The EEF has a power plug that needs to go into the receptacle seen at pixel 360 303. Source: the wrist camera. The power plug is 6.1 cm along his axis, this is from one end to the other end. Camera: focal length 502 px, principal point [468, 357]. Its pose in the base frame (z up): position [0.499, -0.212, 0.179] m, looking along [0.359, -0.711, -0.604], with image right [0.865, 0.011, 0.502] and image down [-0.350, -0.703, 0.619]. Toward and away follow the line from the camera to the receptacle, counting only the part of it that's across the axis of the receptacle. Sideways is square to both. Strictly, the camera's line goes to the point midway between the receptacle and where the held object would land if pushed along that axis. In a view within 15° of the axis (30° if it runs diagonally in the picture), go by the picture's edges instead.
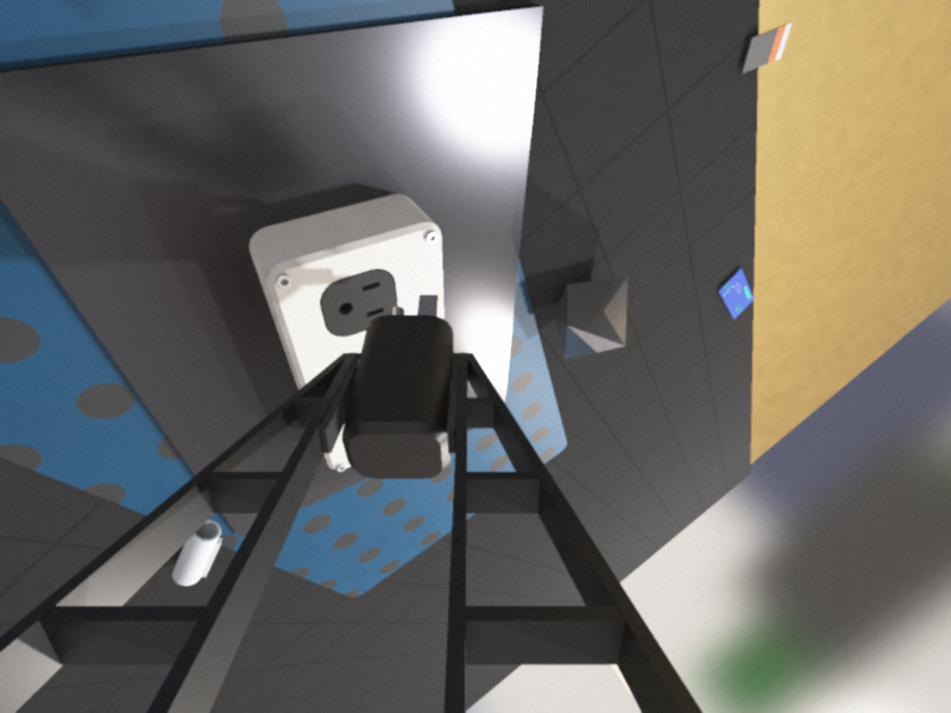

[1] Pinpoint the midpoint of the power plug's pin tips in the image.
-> [415, 310]
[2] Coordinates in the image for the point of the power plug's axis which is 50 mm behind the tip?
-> [400, 423]
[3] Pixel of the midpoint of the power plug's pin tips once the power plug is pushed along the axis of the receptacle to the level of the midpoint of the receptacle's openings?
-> [386, 274]
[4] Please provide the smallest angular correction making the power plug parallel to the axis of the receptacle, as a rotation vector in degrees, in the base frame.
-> [2, 30, 0]
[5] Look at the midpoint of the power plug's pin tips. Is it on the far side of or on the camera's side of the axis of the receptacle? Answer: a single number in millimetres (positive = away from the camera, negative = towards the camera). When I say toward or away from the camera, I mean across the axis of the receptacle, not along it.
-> -4.7
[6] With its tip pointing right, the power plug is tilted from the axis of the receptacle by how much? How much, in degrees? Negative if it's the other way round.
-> +27
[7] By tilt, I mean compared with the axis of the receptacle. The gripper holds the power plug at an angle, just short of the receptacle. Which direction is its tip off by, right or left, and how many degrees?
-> Right, 27 degrees
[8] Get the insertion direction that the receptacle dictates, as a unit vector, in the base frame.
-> [0.00, 0.00, -1.00]
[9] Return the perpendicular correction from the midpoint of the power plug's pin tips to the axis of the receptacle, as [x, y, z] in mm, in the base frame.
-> [-11.8, -9.7, 0.0]
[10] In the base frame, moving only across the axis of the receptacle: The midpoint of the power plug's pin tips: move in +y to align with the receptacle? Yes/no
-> no
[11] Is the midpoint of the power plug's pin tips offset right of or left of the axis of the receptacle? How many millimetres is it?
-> right, 14.5 mm
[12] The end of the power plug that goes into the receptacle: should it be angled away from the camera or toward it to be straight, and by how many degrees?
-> Toward the camera, 14°
